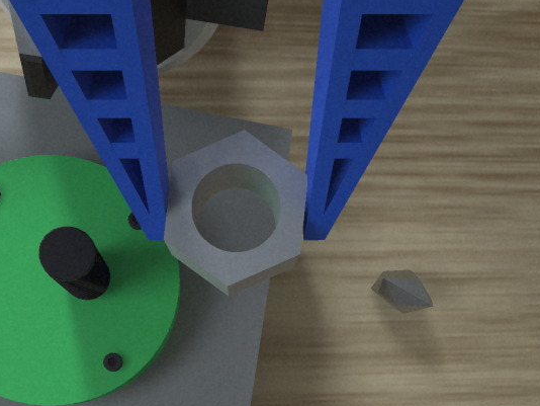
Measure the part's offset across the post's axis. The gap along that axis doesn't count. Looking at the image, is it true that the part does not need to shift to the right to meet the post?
Yes
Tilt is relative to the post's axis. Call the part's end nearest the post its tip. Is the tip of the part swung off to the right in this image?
Yes.
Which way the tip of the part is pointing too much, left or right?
It points too much to the right.
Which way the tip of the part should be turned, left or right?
It should be turned to the left.
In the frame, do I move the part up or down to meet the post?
up
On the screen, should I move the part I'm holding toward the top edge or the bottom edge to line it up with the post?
top
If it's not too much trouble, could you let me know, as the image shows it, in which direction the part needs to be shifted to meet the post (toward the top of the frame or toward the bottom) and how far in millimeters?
Toward the top of the frame, 4 mm
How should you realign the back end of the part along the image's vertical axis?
Tilt it up
